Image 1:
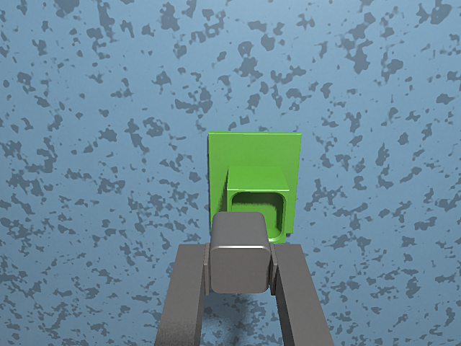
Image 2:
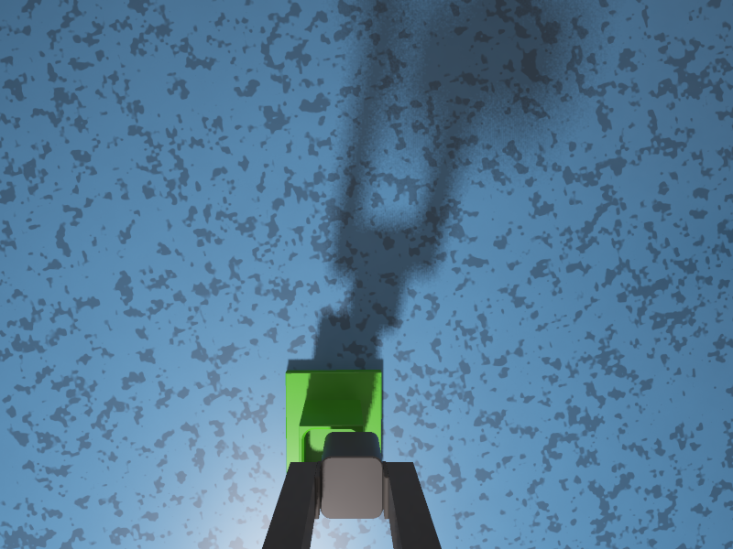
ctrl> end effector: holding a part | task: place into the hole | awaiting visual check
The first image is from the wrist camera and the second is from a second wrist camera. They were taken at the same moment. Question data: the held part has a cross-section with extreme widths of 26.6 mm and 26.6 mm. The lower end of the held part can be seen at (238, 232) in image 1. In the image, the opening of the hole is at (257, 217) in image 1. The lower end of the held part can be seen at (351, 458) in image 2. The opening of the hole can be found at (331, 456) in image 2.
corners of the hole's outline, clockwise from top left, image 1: (231, 193), (284, 194), (281, 239), (231, 239)
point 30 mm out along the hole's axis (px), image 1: (260, 250)
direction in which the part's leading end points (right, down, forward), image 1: [0.00, -0.41, 0.91]
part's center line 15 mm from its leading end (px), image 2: (351, 473)
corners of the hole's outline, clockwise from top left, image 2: (303, 430), (358, 429), (358, 482), (304, 483)
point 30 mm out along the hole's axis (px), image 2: (329, 490)
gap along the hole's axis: 9.4 mm
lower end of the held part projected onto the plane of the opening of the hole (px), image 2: (351, 449)
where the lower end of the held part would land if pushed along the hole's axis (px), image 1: (238, 223)
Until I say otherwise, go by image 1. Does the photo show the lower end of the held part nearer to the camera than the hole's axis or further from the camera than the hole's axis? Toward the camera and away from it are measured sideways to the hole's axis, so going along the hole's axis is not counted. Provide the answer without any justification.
further
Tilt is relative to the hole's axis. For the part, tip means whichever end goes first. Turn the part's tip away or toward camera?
away
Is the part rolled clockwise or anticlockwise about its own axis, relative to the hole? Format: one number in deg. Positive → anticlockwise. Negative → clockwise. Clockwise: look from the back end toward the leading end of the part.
0
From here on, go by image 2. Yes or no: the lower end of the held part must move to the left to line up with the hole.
yes
